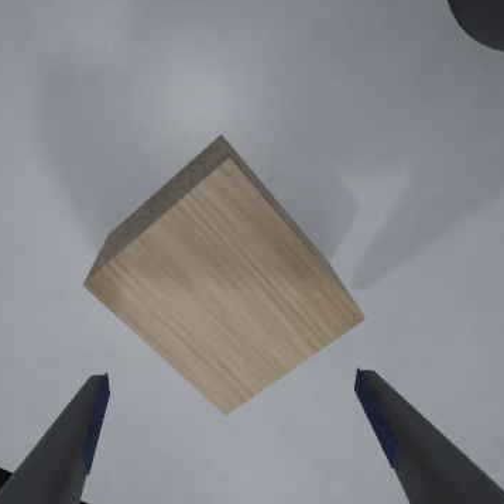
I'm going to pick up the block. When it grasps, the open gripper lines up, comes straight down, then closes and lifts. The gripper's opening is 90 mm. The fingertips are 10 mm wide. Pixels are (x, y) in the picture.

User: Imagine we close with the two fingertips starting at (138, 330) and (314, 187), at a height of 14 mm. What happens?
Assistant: It's held firmly, and lifts cleanly.
